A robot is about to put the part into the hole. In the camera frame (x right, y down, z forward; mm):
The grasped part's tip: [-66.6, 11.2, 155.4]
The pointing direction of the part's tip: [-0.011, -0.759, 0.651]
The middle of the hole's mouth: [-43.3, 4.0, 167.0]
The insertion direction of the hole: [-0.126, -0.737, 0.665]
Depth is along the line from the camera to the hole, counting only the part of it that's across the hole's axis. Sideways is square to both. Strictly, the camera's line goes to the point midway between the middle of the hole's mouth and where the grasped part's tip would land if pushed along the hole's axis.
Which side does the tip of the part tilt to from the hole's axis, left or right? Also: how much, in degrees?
Right, 6 deg
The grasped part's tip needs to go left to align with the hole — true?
No
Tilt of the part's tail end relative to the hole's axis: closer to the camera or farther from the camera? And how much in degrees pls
Farther, 3 deg
